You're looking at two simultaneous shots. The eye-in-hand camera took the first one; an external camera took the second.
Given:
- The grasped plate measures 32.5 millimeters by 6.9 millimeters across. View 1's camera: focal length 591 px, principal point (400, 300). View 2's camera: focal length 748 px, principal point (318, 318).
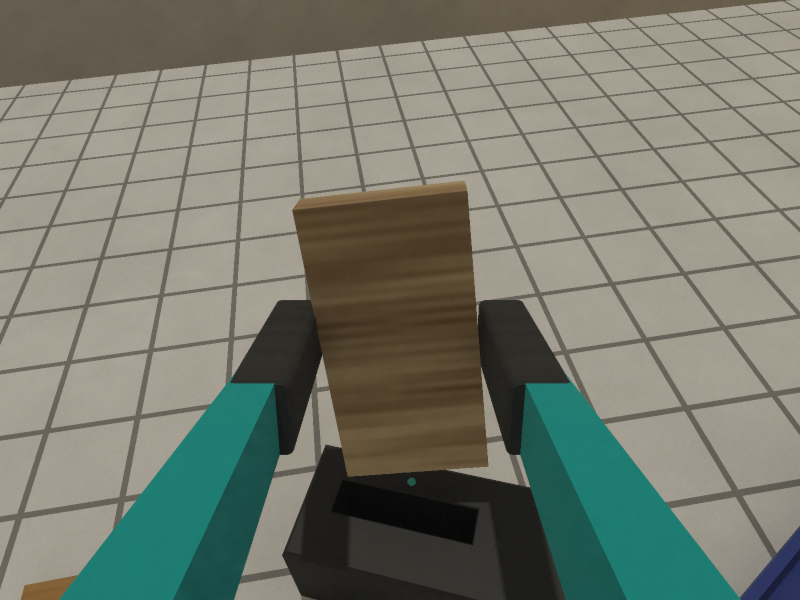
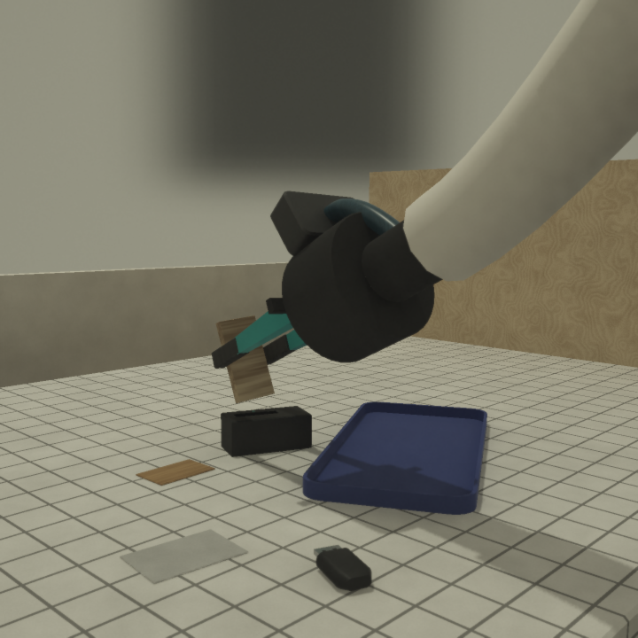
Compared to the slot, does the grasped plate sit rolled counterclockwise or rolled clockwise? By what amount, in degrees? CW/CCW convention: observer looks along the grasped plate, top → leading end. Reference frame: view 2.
Counterclockwise, 14°
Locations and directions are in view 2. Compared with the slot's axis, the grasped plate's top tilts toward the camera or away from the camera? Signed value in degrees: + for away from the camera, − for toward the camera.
14
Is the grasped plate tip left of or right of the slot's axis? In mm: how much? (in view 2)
Left, 1 mm
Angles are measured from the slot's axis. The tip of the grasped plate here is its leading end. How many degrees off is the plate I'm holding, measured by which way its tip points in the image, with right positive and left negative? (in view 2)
14°
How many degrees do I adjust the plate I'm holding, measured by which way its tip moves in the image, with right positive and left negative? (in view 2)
-14°
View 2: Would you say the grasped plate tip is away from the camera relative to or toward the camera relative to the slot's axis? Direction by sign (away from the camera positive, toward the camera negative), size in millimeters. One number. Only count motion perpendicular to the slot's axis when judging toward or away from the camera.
8
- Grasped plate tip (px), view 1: (417, 462)
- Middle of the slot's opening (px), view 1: (404, 509)
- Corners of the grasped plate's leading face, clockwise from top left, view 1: (351, 457), (485, 447), (488, 467), (347, 477)
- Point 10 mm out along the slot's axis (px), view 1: (402, 489)
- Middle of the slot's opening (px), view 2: (256, 413)
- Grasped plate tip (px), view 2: (255, 398)
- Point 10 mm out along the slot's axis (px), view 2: (256, 401)
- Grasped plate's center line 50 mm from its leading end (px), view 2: (239, 337)
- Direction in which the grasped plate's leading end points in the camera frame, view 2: [0.26, 0.96, -0.09]
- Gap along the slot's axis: 10 mm
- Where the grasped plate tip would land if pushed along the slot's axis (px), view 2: (255, 411)
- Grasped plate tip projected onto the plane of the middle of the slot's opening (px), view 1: (418, 483)
